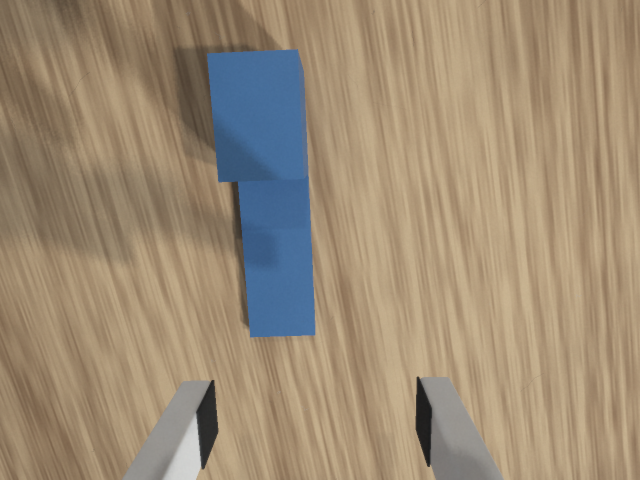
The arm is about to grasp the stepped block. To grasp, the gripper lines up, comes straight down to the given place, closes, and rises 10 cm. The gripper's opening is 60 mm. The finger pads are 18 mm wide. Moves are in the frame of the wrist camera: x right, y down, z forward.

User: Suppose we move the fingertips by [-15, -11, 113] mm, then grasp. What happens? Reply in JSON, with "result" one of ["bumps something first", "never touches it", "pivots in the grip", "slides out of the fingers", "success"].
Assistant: {"result": "success"}

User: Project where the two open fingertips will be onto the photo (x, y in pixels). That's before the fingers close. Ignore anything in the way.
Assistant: [238, 309] and [343, 307]

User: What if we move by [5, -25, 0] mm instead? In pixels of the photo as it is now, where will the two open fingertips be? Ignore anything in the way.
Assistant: [232, 321] and [431, 318]
